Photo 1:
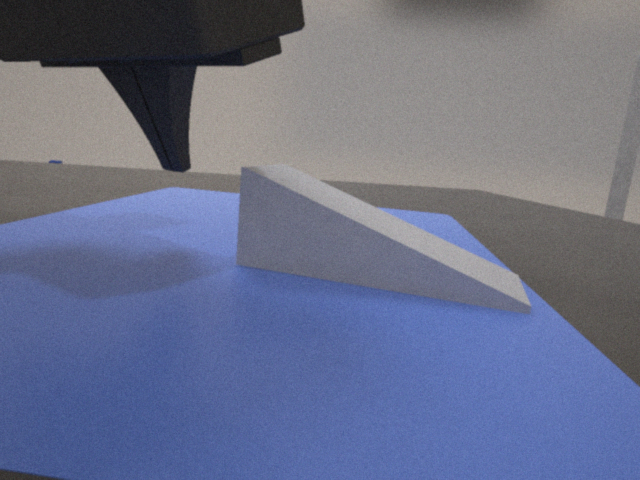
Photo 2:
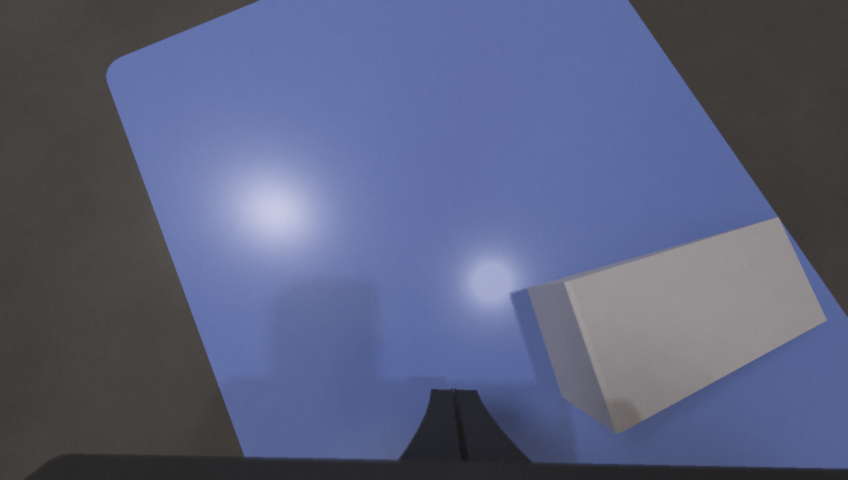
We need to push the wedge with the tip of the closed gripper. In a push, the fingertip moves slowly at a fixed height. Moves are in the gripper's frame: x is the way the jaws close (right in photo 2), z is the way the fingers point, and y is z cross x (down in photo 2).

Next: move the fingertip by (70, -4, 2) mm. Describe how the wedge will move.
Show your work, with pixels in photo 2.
The push goes from (453, 395) to (672, 385).
In photo 2, it goes mostly right.
The center of mass is at (656, 315). Projected to the push's height, it's at (697, 317).
The push's line passes below the center of mass.
Pushing right, below the center of mass, turns it counterclockwise.
Answer: It slides, and turns counterclockwise by about 20° (seen from above).
